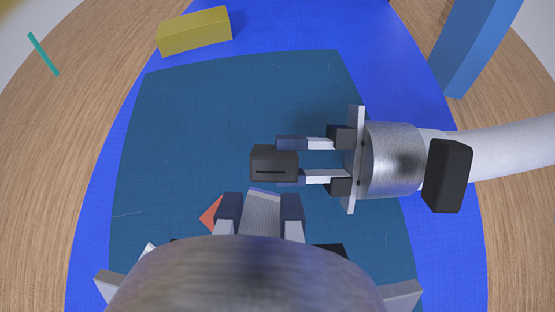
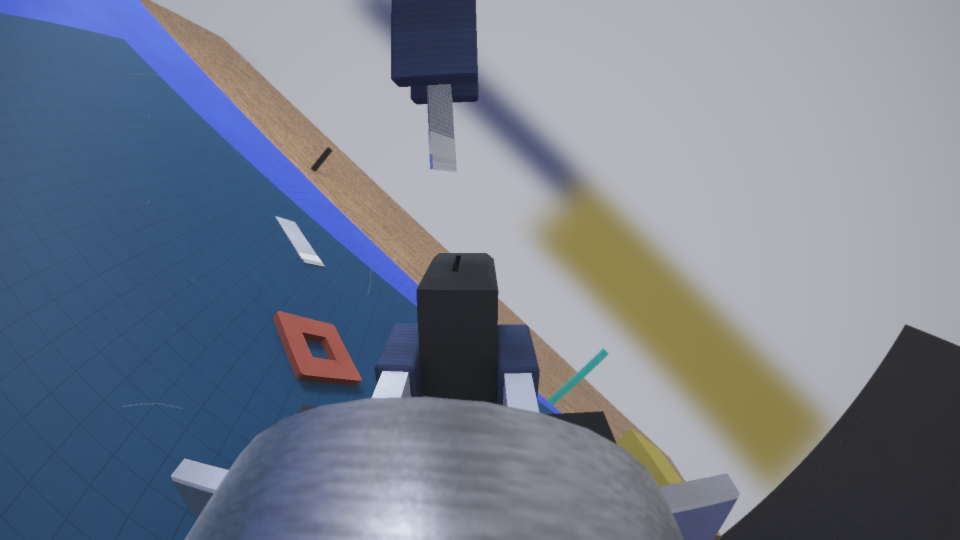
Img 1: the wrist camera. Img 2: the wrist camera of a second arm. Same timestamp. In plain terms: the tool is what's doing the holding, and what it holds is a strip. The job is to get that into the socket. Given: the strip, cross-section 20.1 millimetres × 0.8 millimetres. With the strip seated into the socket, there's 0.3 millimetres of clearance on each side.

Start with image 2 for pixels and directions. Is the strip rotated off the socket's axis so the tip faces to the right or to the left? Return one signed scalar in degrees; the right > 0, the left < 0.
3
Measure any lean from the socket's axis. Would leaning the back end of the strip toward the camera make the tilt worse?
No
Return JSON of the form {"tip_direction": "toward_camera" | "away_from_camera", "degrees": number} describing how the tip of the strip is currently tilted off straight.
{"tip_direction": "toward_camera", "degrees": 3}
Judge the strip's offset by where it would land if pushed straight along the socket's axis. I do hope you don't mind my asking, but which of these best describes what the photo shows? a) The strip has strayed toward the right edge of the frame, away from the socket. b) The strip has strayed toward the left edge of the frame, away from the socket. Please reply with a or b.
b
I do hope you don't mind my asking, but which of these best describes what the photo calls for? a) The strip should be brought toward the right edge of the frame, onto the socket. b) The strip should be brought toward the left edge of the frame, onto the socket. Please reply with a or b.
a
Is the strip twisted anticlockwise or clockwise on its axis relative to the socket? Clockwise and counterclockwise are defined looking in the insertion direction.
clockwise
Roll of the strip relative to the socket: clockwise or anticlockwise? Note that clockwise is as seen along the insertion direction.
clockwise
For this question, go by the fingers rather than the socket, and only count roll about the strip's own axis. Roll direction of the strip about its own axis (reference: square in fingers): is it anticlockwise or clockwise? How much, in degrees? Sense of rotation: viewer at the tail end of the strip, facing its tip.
14° clockwise
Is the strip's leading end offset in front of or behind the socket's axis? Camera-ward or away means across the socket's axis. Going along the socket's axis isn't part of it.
behind
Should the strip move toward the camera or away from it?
toward
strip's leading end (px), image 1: [265, 191]
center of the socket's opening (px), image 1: [270, 172]
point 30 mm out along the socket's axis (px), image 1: [270, 188]
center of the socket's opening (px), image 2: [456, 262]
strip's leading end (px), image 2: [444, 170]
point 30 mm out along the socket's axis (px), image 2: [456, 155]
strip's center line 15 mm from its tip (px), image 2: [441, 118]
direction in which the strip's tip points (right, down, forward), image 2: [0.06, 0.98, 0.20]
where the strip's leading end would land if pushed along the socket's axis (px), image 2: [445, 260]
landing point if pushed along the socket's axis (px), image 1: [267, 176]
